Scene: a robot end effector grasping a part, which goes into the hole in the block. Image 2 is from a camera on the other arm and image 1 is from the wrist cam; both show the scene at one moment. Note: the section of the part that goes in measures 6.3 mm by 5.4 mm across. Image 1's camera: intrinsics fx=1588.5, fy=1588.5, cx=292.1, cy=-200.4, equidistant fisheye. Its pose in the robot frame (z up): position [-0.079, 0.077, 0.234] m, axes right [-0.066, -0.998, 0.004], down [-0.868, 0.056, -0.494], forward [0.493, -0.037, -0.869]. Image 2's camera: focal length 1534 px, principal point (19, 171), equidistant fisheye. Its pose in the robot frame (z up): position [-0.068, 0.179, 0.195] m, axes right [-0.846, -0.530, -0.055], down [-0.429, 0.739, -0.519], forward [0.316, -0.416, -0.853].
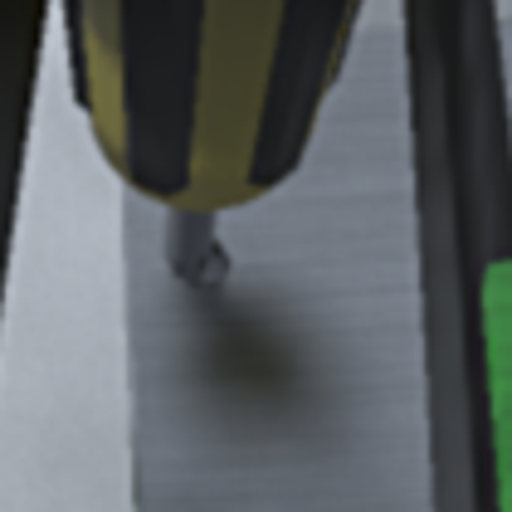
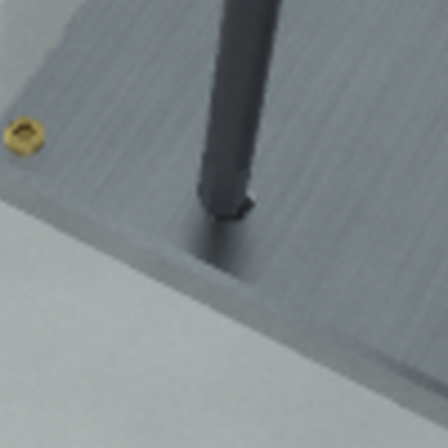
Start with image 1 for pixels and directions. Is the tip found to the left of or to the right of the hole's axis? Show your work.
Tip at (186, 258), hole at (203, 262)
Gap along the axis ≈ 2.9 mm
Pushed straight in, it lands at (188, 262)
Its miss has a component of 15.3 px to the left
Scale that way ≈ 7.47 px/mm
Offset = 15.3 / 7.47 = 2.0 mm
Answer: Left
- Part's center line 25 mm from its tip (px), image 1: (191, 208)
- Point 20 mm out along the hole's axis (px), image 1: (195, 226)
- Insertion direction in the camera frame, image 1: [0.00, 0.49, 0.87]
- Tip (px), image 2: (221, 199)
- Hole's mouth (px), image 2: (227, 198)
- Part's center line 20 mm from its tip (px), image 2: (236, 102)
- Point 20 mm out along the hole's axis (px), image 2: (238, 113)
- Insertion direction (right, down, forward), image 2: [0.05, 0.52, 0.85]
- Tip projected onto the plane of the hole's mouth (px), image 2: (219, 210)
